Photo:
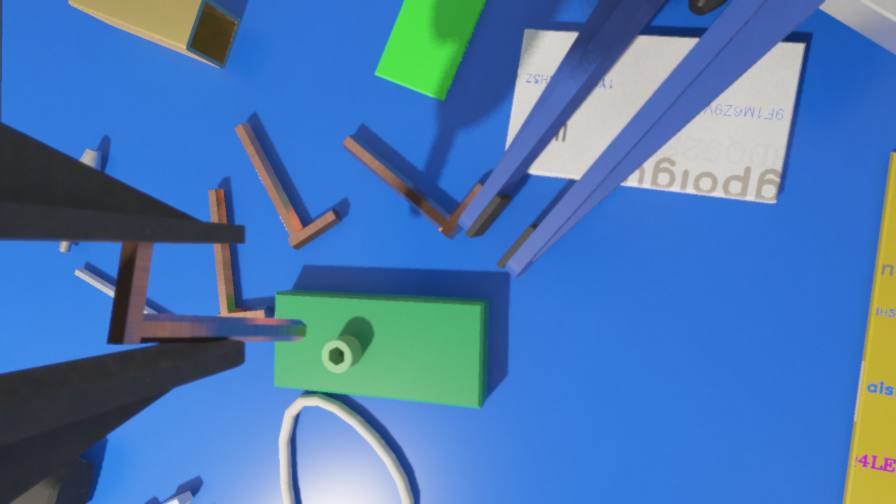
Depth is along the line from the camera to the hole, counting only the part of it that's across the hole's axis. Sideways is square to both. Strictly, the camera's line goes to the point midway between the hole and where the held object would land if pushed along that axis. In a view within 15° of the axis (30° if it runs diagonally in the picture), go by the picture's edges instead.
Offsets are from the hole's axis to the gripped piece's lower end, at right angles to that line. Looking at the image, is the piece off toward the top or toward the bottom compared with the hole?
It's off toward the top of the image.
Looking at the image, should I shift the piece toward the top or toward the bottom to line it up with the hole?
Shift it toward the bottom of the image.
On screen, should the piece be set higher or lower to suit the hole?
lower
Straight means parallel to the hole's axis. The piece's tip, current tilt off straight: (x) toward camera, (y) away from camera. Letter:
x
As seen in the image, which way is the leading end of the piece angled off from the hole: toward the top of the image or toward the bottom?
bottom
